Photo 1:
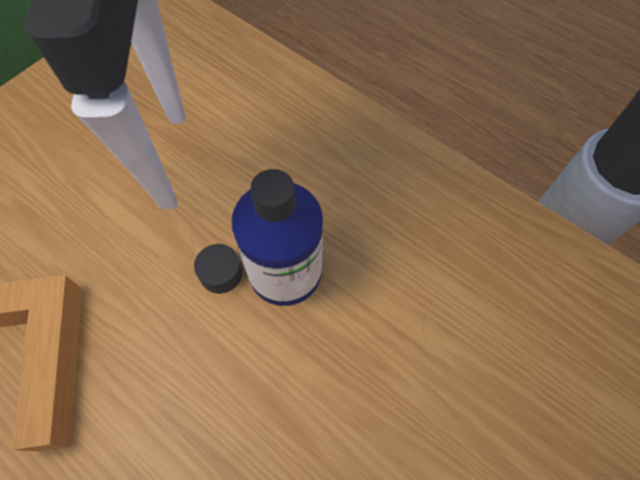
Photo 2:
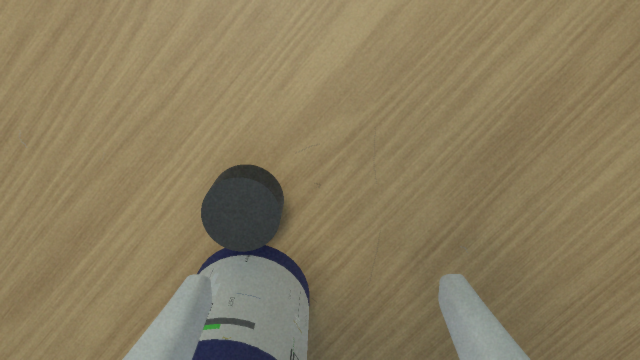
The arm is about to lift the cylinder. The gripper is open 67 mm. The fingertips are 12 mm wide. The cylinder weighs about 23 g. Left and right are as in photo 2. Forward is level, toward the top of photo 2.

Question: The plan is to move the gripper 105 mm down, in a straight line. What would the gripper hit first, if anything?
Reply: The cylinder

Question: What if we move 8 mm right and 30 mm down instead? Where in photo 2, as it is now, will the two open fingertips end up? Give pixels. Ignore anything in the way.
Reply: (253, 246) and (443, 245)

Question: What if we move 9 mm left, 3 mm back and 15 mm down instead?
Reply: (193, 273) and (399, 273)

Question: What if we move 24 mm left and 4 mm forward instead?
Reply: (129, 277) and (357, 276)

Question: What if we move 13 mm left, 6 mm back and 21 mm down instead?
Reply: (188, 273) and (386, 272)

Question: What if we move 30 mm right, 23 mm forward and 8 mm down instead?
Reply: (313, 208) and (541, 207)
